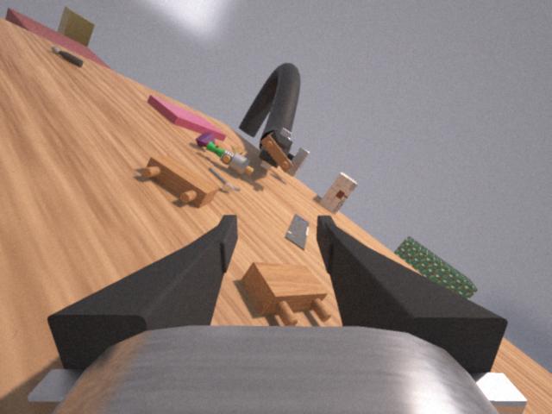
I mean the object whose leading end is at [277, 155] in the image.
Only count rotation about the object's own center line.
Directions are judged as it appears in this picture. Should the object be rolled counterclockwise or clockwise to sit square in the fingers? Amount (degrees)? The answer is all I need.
counterclockwise, 19 degrees

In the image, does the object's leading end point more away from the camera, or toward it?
toward
